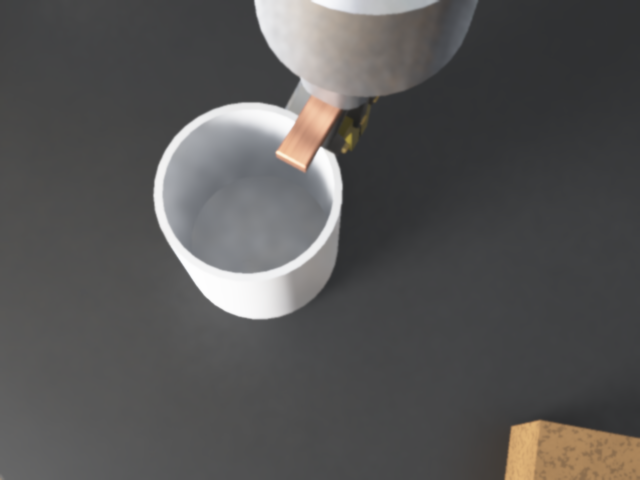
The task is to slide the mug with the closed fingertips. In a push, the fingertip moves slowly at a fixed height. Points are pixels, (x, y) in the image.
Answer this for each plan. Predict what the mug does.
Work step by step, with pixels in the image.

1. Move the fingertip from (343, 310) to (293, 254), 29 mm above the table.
Center of mass: (262, 213)
Looking along the push, its line passes 1 mm left of the center of mass.
That leaves almost no lever to turn it.
Answer: It slides along with almost no turn.
